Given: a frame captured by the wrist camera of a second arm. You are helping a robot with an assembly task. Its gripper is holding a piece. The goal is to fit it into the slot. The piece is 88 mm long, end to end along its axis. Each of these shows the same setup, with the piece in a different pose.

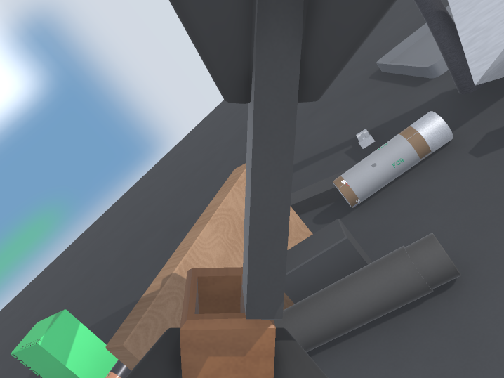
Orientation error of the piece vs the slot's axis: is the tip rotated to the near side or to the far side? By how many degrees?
0°
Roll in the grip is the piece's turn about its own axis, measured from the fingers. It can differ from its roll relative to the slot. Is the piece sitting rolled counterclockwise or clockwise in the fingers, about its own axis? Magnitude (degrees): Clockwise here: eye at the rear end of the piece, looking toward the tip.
0°
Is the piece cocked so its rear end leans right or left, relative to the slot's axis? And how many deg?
right, 1°
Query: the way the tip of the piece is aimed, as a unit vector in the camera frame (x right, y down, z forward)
[-0.02, 0.95, 0.32]
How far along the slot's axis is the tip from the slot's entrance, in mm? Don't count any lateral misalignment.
0.7 mm

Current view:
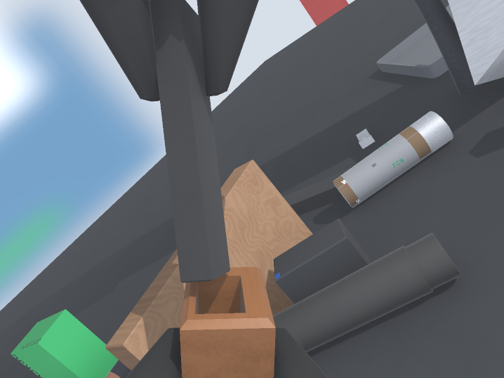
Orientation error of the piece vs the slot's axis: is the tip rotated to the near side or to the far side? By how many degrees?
near side, 20°
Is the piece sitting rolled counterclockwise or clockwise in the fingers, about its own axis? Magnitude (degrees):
clockwise, 23°
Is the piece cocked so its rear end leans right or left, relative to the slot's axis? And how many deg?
left, 6°
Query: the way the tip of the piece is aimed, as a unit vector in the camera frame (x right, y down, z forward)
[0.12, 0.99, -0.03]
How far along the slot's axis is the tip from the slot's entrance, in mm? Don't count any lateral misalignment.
3.7 mm

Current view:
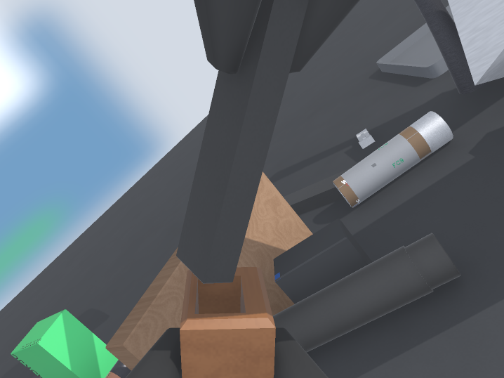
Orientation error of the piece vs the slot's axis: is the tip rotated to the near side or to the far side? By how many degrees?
near side, 4°
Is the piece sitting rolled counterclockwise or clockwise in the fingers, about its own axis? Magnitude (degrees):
0°
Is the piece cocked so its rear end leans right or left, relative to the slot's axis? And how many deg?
right, 14°
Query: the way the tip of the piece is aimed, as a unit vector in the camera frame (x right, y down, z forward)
[-0.24, 0.94, 0.23]
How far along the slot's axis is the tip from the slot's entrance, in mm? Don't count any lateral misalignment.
9.4 mm
